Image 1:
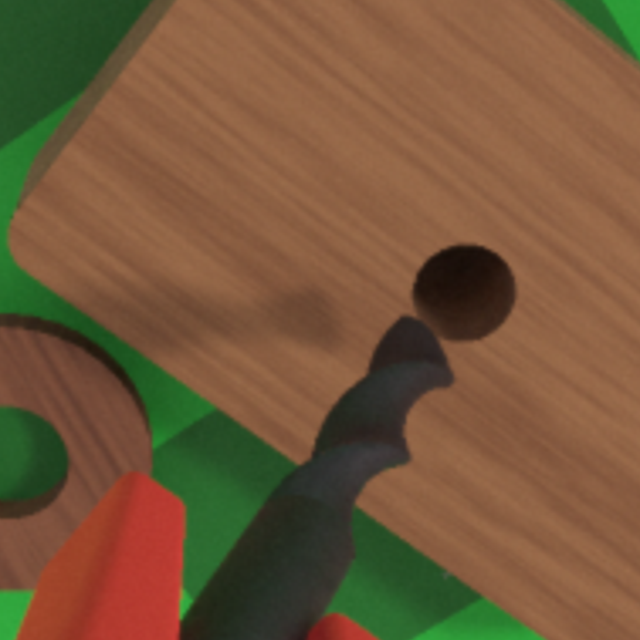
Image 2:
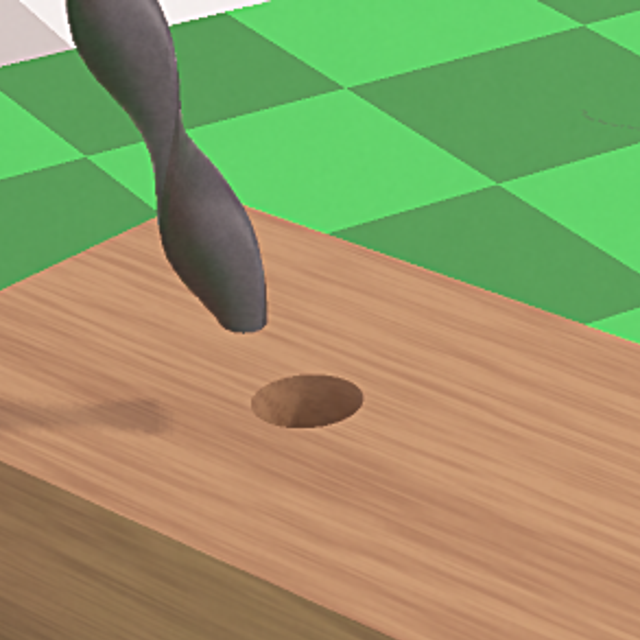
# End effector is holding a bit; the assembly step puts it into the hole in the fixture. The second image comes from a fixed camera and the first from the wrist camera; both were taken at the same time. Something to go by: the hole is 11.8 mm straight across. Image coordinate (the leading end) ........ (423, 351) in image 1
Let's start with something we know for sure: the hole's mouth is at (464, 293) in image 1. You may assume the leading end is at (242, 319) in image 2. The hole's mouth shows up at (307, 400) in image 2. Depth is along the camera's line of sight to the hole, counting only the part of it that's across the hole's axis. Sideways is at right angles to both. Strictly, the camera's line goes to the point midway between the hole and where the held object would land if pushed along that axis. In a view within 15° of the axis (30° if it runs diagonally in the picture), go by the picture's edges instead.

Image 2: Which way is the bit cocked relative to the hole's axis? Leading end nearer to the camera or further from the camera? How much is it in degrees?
4° nearer
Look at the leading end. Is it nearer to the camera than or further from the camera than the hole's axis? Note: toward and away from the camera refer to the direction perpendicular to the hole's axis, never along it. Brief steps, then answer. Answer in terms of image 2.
Image 2: leading end at (242, 319), hole at (307, 400)
Image 1: leading end at (423, 351), hole at (464, 293)
Let g be the gap along the axis, d the offset away from image 2's camera, and s the offset to the right in image 2
s ≈ -5.9 mm
In image 2 it looks 8.6 mm out along the axis: 0.88 g + 0.47 d + 0.01 s = 8.6
In image 1 it looks 4.2 mm out along the axis: 0.34 g - 0.92 d + 0.22 s = 4.2
Solving: g = 10.9 mm, d = -2.0 mm
Final answer: Nearer
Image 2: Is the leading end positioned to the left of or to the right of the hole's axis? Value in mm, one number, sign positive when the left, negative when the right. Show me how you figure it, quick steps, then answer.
Leading end at (242, 319), hole at (307, 400)
Gap along the axis ≈ 10.9 mm
Pushed straight in, it lands at (251, 414)
Its miss has a component of 57.2 px to the left
Scale that way ≈ 9.71 px/mm
Offset = 57.2 / 9.71 = 5.9 mm
Final answer: 5.9
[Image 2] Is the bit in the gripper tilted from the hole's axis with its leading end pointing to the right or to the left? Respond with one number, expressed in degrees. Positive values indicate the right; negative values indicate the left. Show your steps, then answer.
Leading end at (242, 319)
30 mm back along its center line: (128, 50)
If it were straight, that would be at (217, 37)
The difference has a component of 90.8 px to the left
At about 10.52 px/mm, that's 90.8 / 10.52 = 8.6 mm
Its tail end leans asin(8.6 / 30) = 17° that way, so its leading end points to the right
Final answer: 17
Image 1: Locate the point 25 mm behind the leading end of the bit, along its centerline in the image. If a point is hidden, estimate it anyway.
(372, 431)
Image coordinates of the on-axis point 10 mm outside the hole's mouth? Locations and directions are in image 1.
(475, 322)
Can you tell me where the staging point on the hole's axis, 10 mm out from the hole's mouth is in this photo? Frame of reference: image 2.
(300, 314)
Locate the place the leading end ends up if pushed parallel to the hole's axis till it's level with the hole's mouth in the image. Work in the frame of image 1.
(414, 318)
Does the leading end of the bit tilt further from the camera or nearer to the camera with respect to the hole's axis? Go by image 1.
Further
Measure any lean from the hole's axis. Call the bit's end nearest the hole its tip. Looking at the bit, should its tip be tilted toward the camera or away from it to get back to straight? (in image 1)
toward
